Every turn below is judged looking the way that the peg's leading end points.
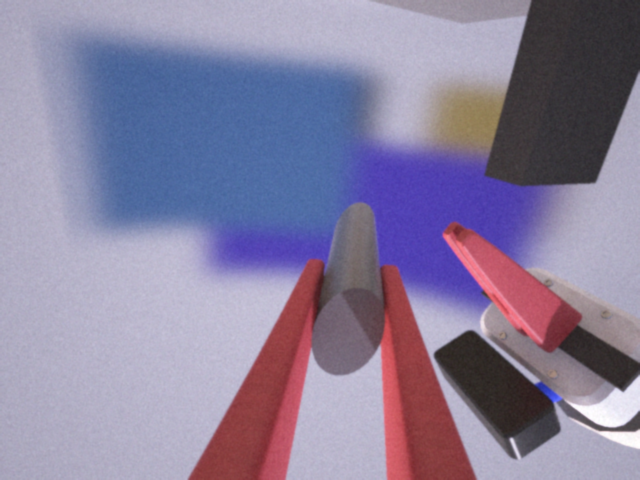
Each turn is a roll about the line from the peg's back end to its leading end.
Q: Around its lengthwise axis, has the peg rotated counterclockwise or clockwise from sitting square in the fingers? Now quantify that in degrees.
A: Clockwise, 15°
